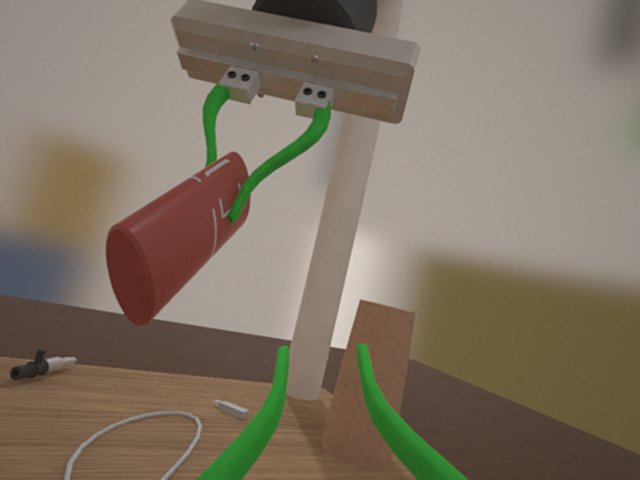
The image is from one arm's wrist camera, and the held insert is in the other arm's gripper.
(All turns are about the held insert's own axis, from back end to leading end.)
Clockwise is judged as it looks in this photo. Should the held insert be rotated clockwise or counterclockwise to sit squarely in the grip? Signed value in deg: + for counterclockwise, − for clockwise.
-3.7
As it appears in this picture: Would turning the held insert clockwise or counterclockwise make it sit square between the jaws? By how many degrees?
clockwise, 3.7°
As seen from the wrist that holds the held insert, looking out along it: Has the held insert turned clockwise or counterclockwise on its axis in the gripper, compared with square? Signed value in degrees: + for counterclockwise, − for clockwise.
-3.7
